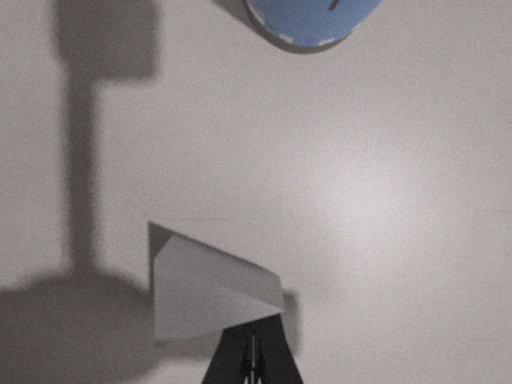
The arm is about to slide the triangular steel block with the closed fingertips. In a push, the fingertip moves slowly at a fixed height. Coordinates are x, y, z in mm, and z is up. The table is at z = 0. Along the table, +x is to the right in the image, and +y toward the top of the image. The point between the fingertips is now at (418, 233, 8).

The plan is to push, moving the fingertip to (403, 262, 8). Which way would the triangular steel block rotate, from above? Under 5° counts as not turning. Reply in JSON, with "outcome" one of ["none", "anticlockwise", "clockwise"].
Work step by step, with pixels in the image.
The push goes from (253, 324) to (221, 268).
In the image, it goes mostly up.
The center of mass is at (204, 287). Projected to the push's height, it's at (207, 280).
The push's line passes right of the center of mass.
Pushing up, right of the center of mass, turns it counterclockwise.
Answer: {"outcome": "anticlockwise"}
